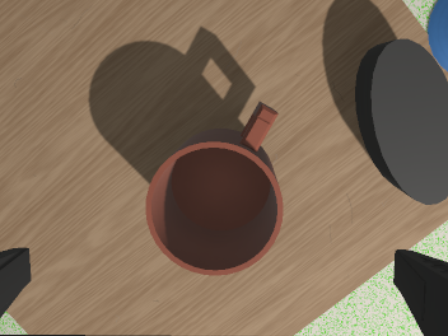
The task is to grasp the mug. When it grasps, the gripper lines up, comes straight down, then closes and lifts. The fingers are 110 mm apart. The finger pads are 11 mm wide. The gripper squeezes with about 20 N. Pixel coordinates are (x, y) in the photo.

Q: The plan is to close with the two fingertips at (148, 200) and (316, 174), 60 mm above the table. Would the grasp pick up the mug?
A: Yes.
